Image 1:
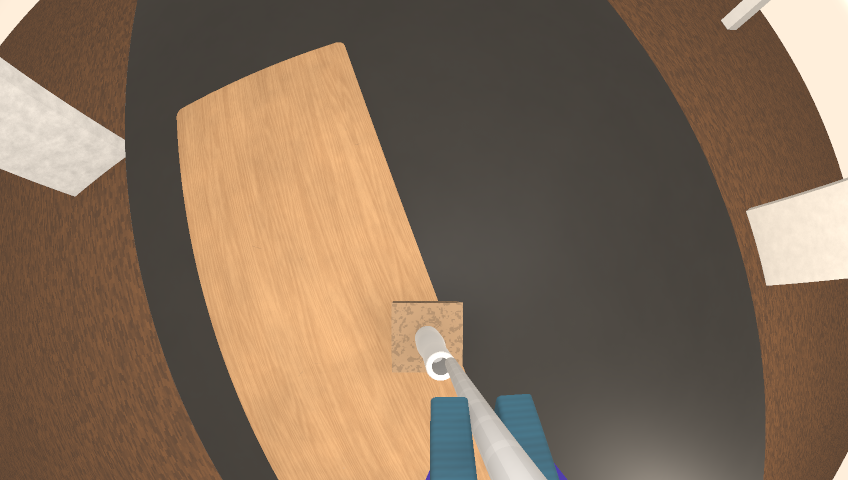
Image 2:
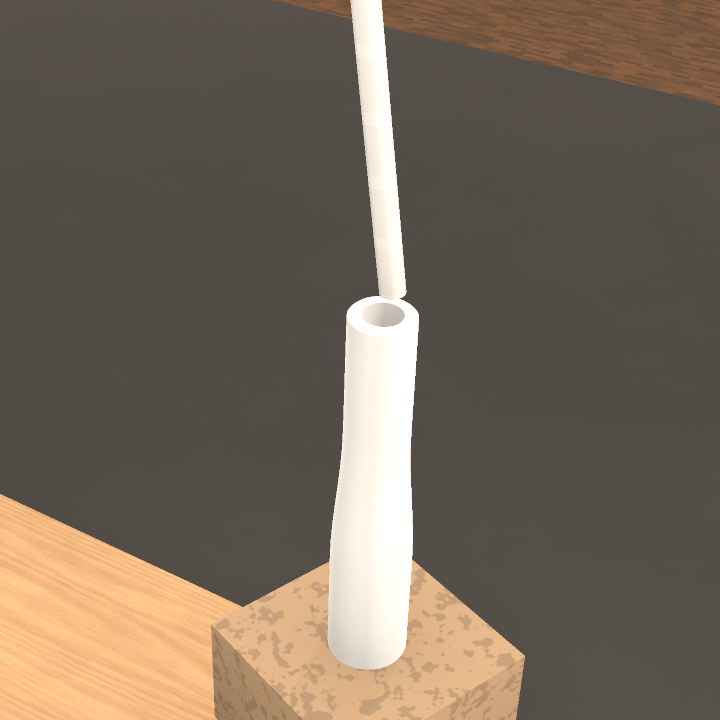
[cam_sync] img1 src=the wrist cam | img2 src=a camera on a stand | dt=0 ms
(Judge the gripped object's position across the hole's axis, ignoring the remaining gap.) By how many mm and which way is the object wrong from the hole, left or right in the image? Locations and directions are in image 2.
1.8 mm right
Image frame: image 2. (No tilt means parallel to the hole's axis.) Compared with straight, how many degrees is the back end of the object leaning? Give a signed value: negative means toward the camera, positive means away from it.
+2°
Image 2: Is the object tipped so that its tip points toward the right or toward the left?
Its tip points toward the right.
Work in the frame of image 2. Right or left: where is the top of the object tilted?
left
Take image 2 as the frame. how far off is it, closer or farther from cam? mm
farther, 4.6 mm
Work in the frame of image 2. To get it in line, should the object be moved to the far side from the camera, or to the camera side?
To the camera side, 4.6 mm.
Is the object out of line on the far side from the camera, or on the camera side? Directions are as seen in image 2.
On the far side from the camera, 4.6 mm.
